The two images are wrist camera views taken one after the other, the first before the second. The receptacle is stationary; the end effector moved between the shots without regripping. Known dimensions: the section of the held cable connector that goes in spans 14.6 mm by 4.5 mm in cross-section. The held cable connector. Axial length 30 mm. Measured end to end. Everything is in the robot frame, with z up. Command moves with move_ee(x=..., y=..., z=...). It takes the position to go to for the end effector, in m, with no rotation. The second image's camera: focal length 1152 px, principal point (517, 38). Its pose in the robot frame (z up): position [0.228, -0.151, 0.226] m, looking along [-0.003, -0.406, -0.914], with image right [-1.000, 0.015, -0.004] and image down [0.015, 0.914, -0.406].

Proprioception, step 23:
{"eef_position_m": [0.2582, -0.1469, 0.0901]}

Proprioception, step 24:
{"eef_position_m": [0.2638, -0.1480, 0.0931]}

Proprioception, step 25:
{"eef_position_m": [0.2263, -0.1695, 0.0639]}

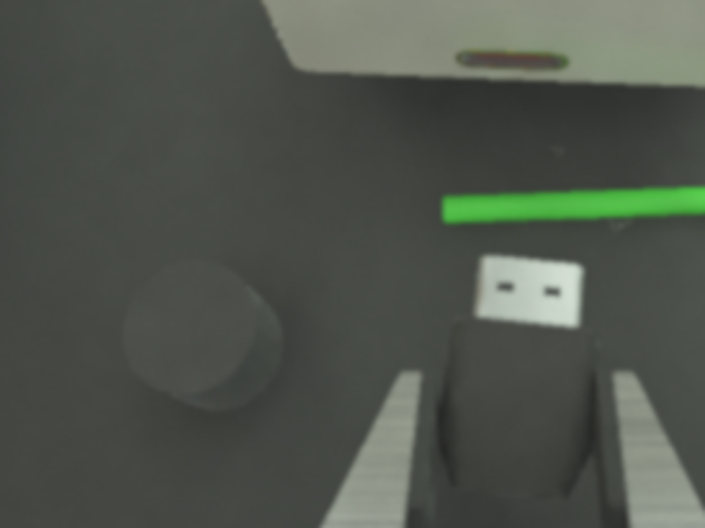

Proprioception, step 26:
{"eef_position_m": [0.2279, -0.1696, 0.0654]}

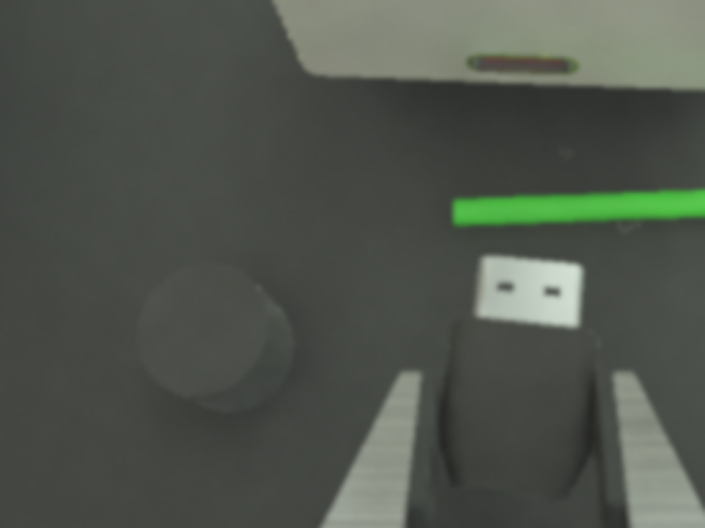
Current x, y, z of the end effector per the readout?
[0.2279, -0.1696, 0.0654]

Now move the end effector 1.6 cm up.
move_ee(x=0.2279, y=-0.1696, z=0.0814)

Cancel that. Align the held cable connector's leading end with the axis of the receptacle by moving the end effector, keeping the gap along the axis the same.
move_ee(x=0.2304, y=-0.1697, z=0.0614)

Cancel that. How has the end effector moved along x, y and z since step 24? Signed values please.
[-0.0359, -0.0216, -0.0277]
